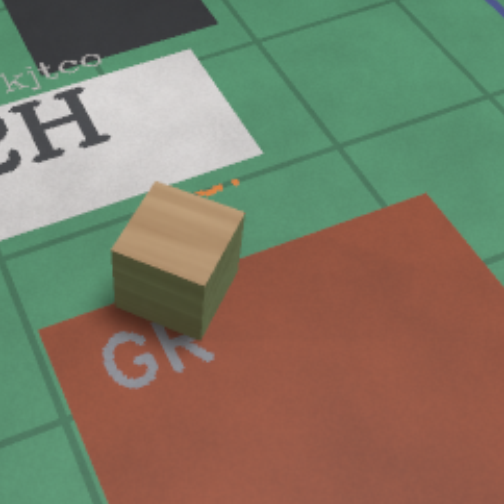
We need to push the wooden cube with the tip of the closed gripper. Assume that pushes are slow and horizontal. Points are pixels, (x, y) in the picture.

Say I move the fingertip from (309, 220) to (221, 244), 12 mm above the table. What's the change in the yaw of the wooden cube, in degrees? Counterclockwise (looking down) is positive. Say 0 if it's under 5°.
0
